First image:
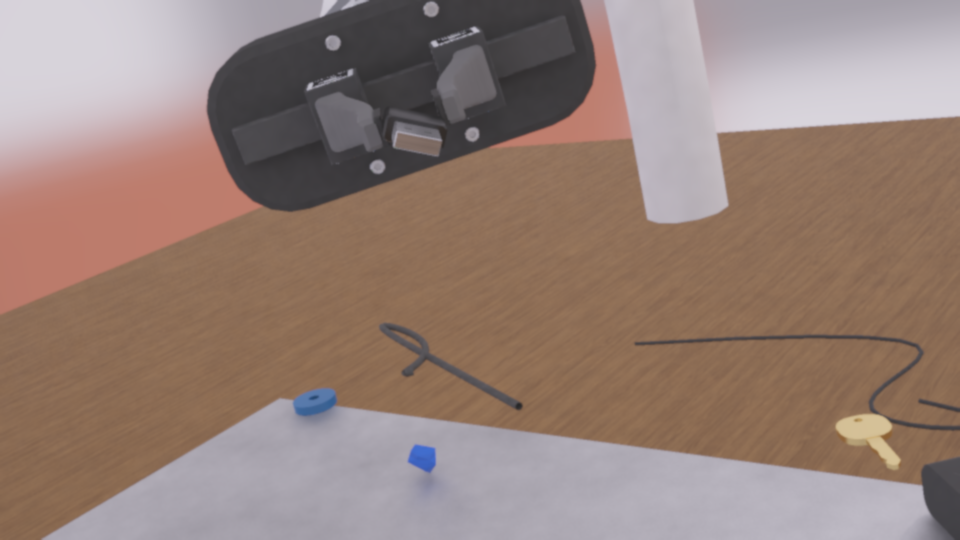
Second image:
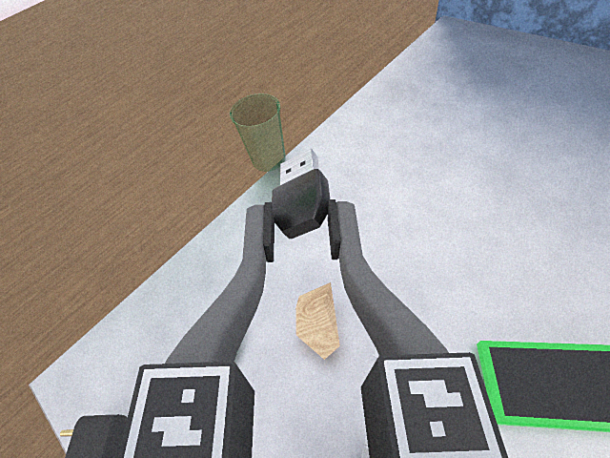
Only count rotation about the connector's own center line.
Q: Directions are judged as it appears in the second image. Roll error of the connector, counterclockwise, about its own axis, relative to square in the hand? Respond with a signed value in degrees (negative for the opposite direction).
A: 31
